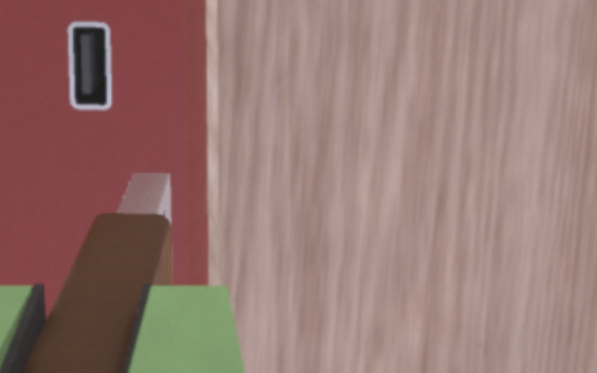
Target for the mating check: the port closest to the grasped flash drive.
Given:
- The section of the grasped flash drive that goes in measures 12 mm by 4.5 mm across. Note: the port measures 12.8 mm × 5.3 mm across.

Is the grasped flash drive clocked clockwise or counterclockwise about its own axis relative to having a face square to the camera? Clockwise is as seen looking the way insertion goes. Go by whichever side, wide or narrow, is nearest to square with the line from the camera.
Counterclockwise
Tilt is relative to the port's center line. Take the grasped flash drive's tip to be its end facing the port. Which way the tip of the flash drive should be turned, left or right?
It should be turned to the right.
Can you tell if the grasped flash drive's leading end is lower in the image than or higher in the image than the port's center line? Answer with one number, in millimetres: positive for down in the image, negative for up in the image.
8.8
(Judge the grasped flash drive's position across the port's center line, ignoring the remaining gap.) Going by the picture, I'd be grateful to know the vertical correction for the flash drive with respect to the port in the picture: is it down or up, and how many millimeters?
Up, 8.8 mm
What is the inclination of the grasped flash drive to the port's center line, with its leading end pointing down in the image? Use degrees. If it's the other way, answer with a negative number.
-2
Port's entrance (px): (90, 66)
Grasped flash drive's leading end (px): (152, 218)
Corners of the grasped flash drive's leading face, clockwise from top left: (133, 171), (170, 172), (172, 263), (135, 262)
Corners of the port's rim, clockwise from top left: (72, 26), (105, 26), (107, 105), (74, 104)
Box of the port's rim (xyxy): [72, 26, 107, 105]
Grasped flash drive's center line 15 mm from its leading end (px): (128, 288)
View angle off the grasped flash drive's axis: 30°
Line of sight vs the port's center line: 23°
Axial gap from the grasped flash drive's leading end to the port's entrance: 33.4 mm
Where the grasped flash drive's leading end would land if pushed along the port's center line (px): (195, 122)
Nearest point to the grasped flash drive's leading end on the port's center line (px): (15, 145)
